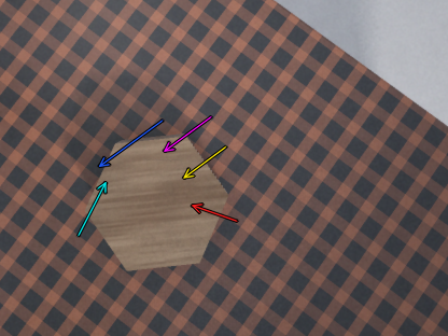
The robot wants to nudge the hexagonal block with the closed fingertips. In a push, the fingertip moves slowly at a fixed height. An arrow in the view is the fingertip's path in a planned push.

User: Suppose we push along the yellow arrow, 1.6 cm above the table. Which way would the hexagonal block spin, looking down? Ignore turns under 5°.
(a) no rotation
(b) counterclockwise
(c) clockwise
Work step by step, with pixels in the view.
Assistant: The push goes from (225, 146) to (184, 177).
In the view, it goes mostly left.
The center of mass is at (157, 197).
The push's line passes through the center of mass.
Pushing left, through the center of mass, slides it with almost no turn.
Answer: a
